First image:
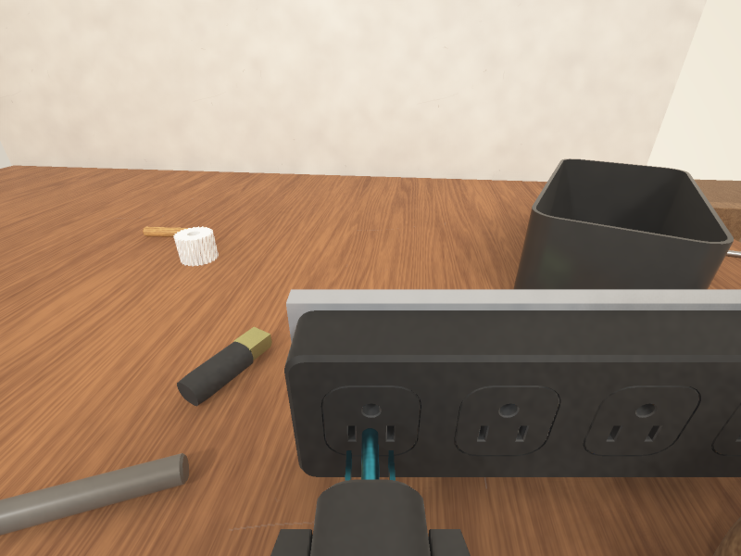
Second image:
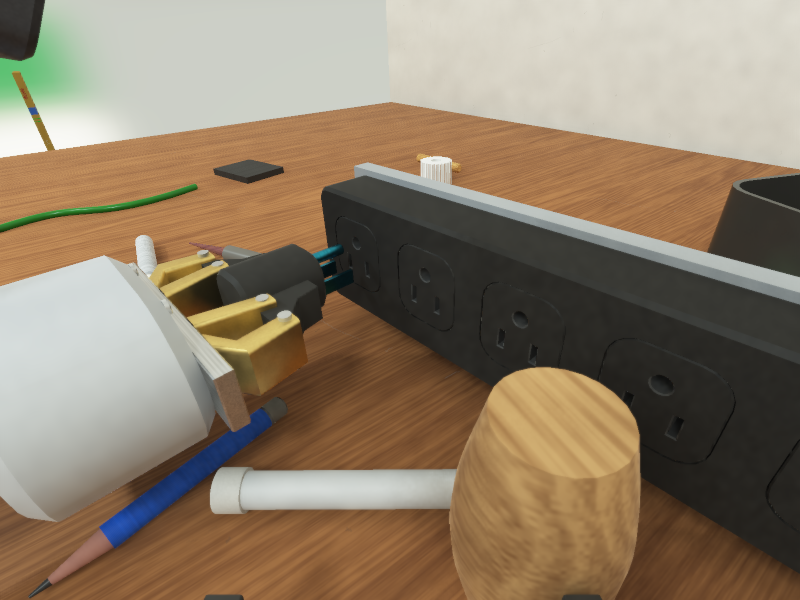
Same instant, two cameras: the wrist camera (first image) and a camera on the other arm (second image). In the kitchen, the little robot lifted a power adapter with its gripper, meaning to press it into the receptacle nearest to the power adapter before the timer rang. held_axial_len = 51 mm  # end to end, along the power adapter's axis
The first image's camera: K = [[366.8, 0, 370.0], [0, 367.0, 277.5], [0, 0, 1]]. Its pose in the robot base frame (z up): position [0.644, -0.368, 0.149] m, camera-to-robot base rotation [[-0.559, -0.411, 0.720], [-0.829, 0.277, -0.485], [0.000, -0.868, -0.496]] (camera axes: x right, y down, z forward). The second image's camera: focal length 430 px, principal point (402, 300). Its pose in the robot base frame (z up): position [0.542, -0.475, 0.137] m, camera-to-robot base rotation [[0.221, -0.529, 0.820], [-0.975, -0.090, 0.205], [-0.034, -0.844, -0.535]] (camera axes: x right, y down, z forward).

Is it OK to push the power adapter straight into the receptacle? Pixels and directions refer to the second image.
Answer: Yes. It's lined up and straight, so guide it straight in.
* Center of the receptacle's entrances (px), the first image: (371, 423)
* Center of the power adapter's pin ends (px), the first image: (370, 445)
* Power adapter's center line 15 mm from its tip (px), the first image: (370, 495)
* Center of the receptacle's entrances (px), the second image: (357, 255)
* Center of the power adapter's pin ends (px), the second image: (342, 260)
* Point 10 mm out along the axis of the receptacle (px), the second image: (339, 262)
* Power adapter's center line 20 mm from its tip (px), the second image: (304, 276)
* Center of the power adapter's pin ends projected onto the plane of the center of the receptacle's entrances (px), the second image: (356, 254)
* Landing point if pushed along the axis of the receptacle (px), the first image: (370, 423)
